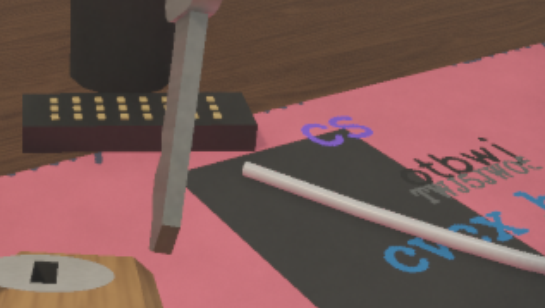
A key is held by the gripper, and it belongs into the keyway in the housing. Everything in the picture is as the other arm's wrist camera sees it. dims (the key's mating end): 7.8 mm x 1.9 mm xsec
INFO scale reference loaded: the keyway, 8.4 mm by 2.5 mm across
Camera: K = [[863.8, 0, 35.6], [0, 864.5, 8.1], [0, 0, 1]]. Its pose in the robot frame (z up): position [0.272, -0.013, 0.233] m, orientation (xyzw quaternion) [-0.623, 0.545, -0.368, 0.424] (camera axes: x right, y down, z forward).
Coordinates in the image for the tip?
x=159, y=252
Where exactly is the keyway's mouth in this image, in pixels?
x=44, y=272
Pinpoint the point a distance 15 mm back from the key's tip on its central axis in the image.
x=179, y=108
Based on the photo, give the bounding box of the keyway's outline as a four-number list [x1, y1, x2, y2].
[29, 261, 58, 284]
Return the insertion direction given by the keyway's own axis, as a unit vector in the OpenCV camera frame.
[-0.04, 1.00, -0.04]
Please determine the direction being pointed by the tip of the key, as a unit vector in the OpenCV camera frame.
[-0.16, 0.97, -0.17]
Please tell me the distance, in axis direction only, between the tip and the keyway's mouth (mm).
1
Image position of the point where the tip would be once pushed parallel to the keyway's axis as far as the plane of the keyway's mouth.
x=159, y=266
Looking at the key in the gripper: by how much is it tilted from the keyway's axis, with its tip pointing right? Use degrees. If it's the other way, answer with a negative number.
-7
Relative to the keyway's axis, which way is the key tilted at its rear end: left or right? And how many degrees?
7° right
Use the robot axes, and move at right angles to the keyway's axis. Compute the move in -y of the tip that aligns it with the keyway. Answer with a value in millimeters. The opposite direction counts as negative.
-11
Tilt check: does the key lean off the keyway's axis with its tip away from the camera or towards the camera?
Towards
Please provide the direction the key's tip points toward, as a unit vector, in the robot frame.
[-0.54, 0.09, -0.84]
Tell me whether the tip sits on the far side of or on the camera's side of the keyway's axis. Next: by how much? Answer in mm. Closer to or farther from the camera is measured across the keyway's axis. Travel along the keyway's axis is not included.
5 mm to the far side
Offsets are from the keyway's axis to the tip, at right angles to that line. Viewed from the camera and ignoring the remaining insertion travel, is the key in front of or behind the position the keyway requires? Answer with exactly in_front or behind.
behind
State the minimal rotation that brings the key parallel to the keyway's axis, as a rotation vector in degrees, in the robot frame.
[-6, -9, 3]
